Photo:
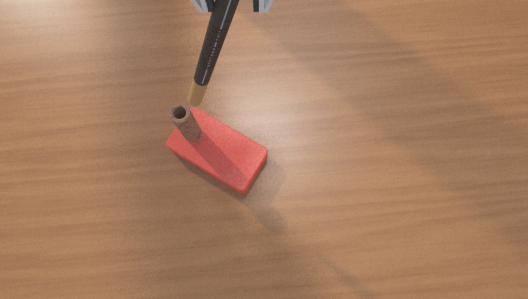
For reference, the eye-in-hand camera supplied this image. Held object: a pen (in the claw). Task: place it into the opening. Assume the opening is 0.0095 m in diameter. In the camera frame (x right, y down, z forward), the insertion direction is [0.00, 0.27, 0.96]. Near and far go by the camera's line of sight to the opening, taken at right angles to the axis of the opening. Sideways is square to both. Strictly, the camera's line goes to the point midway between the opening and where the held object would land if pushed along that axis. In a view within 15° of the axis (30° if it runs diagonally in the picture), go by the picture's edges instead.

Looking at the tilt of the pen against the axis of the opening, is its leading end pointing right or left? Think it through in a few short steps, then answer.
Leading end at (192, 107)
50 mm back along its center line: (203, 73)
If it were straight, that would be at (174, 71)
The difference has a component of 24.8 px right
At about 1.83 px/mm, that's 24.8 / 1.83 = 13.6 mm
Its upper end leans asin(13.6 / 50) = 16° that way, so its leading end points left
Answer: Left

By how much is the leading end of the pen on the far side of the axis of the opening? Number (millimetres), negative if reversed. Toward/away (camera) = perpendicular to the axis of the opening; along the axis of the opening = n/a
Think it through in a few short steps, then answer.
Leading end at (192, 107), opening at (179, 112)
Gap along the axis ≈ 18.6 mm
Pushed straight in, it lands at (197, 116)
Its miss has a component of 12.2 px toward the camera
Scale that way ≈ 1.27 px/mm
Offset = 12.2 / 1.27 = 9.6 mm
Answer: -9.6
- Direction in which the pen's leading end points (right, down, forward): [-0.31, 0.26, 0.91]
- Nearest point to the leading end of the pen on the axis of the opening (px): (173, 102)
